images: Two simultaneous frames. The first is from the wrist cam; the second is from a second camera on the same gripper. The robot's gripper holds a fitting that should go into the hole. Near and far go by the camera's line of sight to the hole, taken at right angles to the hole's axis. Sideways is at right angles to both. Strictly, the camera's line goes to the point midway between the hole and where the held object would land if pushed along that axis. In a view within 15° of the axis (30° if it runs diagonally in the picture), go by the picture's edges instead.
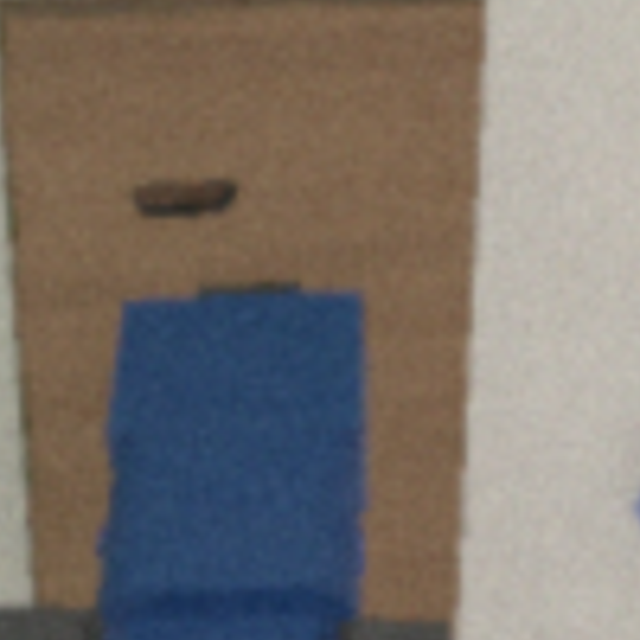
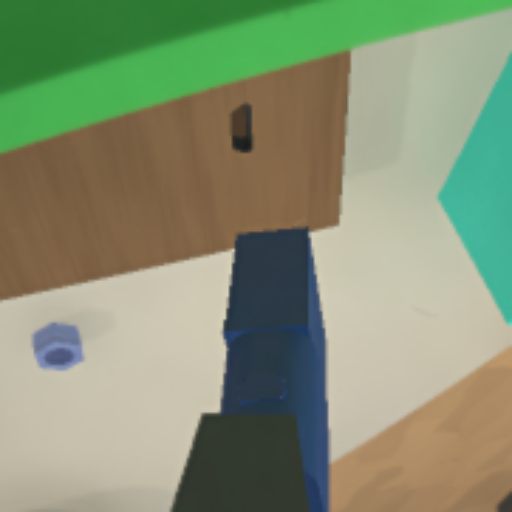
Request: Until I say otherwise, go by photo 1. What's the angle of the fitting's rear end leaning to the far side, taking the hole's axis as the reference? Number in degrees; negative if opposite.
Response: 11

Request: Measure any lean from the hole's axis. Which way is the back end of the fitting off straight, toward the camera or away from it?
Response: Away from the camera, by 11°.

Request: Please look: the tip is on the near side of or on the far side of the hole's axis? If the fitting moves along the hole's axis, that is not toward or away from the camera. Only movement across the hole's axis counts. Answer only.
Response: far side

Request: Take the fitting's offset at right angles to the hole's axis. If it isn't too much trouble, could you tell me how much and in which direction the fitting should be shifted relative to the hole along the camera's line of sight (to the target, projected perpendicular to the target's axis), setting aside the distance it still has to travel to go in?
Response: 0.9 mm toward the camera

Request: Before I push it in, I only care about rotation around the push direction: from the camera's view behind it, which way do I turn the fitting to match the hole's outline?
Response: Clockwise

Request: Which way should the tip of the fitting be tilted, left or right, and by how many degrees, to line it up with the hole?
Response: Left, 19 degrees
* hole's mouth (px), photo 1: [185, 199]
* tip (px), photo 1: [250, 291]
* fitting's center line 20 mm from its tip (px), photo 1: [239, 457]
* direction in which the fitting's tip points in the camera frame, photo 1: [0.02, -0.73, 0.68]
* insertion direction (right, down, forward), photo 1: [-0.21, -0.48, 0.85]
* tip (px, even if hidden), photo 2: [285, 259]
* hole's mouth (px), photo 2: [241, 129]
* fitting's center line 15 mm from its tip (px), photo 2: [281, 342]
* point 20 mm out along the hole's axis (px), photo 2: [278, 228]
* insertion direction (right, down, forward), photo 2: [-0.29, -0.71, 0.64]
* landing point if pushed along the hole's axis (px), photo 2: [240, 137]
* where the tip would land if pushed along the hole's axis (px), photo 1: [201, 201]

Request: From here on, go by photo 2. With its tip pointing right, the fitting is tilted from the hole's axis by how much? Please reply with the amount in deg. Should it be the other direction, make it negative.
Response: 14

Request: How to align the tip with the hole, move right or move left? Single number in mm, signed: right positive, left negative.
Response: 0.6
